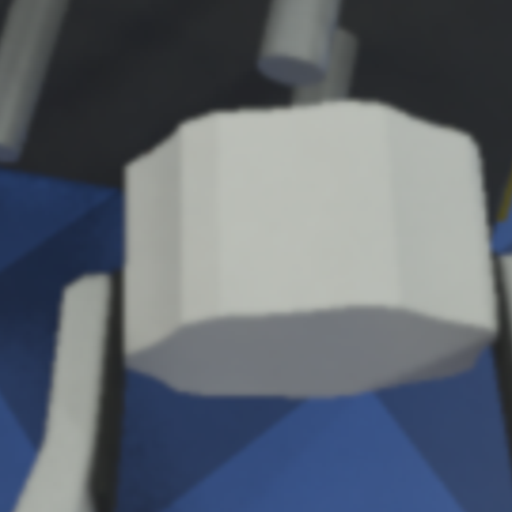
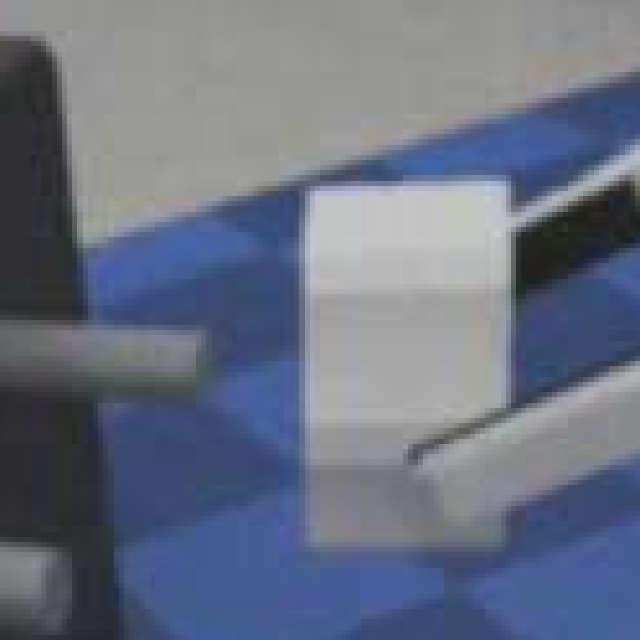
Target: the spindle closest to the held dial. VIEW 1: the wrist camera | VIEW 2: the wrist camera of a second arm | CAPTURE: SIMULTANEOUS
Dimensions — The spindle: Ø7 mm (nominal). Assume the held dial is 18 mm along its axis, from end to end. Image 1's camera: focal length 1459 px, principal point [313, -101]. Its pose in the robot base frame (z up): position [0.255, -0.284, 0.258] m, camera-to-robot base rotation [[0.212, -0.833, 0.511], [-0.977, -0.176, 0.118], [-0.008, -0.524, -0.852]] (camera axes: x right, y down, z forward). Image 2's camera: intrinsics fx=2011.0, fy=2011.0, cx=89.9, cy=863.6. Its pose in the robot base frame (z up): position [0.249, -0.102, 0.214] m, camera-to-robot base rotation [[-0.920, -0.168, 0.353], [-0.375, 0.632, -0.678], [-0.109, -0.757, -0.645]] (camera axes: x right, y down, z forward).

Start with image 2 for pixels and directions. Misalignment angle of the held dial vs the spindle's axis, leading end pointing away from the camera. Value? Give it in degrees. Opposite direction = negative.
-12

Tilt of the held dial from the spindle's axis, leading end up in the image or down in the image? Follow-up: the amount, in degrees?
down, 6°

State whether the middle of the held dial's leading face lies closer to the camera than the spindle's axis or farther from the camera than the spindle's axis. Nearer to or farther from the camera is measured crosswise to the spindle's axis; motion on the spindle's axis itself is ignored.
farther

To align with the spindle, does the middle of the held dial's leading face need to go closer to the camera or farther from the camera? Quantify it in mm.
closer, 3.3 mm

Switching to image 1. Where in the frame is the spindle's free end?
[291, 70]

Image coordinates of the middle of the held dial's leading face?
[303, 169]

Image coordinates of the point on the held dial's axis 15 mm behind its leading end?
[310, 322]

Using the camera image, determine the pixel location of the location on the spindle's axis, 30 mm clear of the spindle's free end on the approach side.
[227, 367]

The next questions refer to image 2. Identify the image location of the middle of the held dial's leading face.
[310, 375]

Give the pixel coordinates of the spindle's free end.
[204, 371]

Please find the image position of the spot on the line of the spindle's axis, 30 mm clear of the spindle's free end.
[515, 393]

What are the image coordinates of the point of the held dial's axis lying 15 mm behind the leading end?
[468, 370]

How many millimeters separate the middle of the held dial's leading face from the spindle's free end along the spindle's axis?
9.6 mm

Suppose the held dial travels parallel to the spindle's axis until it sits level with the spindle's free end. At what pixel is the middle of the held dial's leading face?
[215, 368]

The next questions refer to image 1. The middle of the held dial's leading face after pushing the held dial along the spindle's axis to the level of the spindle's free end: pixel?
[321, 81]

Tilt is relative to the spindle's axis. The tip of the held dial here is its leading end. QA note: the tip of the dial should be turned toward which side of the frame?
Right
